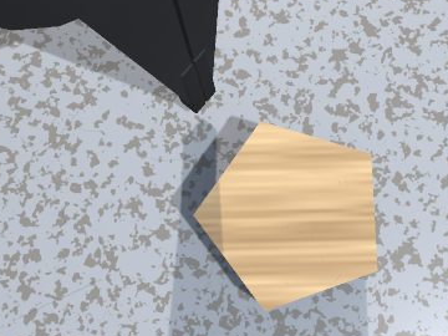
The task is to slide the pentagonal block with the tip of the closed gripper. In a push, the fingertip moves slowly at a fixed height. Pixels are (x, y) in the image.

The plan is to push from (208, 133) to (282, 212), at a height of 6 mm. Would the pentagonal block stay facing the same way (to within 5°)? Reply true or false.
true
